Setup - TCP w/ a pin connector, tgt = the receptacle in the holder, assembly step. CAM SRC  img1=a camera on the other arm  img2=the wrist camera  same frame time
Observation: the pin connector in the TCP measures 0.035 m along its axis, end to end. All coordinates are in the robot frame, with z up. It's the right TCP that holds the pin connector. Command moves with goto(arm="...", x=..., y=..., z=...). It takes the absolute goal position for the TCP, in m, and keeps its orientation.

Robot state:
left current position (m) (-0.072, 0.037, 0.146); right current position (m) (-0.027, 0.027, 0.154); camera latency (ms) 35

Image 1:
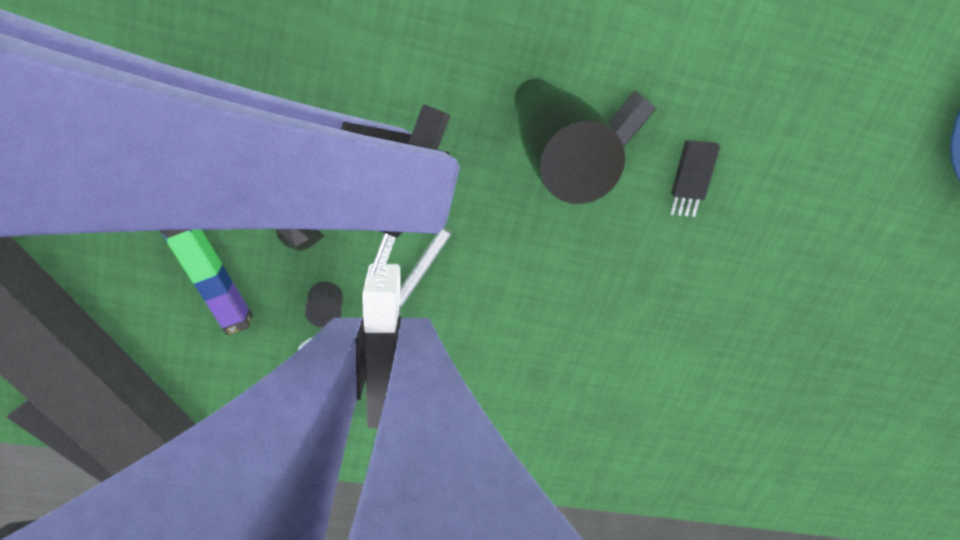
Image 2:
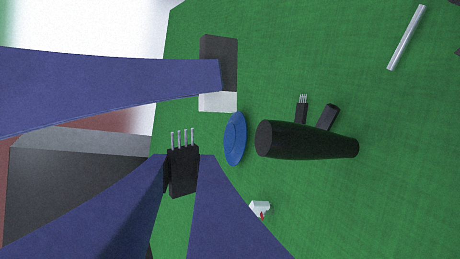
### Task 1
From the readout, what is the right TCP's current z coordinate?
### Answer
0.154
